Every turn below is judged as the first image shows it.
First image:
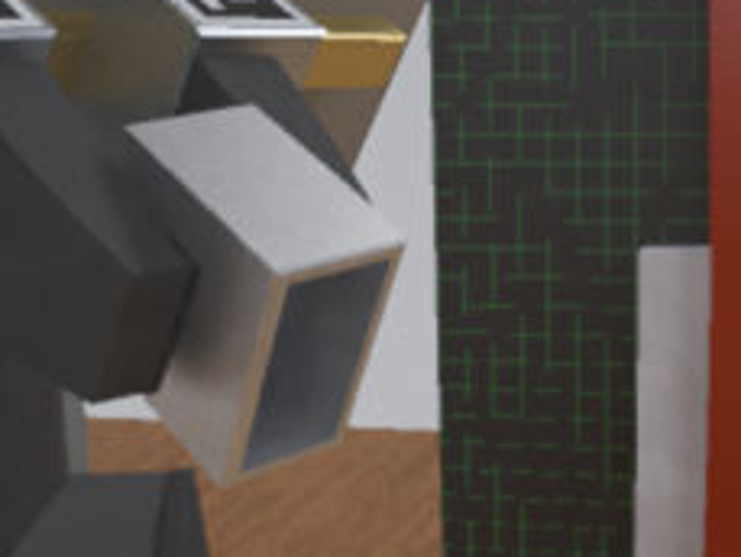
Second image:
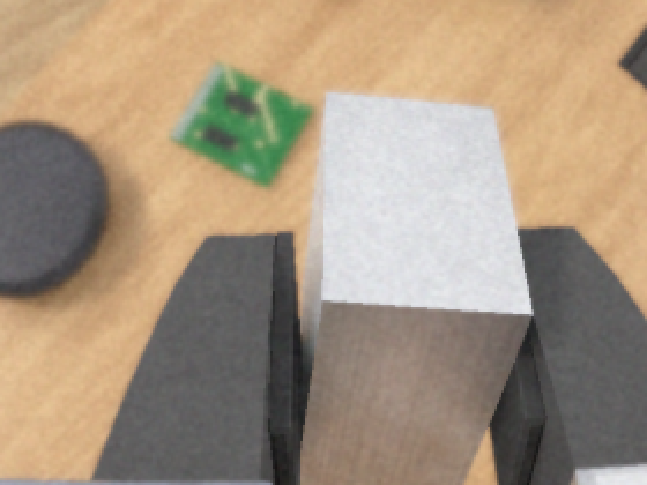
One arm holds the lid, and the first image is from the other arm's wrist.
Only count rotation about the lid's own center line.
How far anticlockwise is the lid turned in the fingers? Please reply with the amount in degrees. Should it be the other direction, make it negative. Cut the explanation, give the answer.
7
